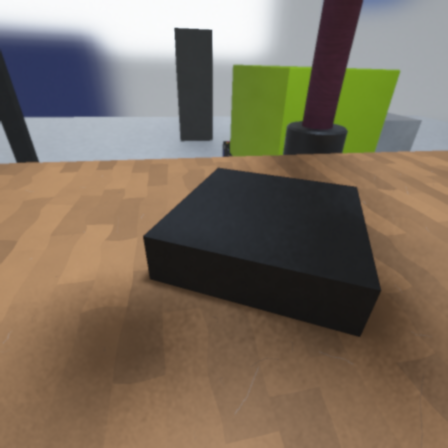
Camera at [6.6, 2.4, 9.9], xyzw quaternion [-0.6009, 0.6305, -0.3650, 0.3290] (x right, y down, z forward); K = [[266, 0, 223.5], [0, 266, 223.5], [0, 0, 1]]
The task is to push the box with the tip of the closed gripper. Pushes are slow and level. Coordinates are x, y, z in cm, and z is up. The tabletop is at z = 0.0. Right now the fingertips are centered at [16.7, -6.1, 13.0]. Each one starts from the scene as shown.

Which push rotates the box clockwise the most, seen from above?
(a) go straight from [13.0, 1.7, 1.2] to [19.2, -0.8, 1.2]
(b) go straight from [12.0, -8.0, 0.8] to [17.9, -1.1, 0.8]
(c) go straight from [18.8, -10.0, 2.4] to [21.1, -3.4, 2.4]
(b)
